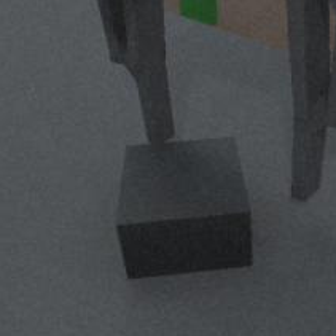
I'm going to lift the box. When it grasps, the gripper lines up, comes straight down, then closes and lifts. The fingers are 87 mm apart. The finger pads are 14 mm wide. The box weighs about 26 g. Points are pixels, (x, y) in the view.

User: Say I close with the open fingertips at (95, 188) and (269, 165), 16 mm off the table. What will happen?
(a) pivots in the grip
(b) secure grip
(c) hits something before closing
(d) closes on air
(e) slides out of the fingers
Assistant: b
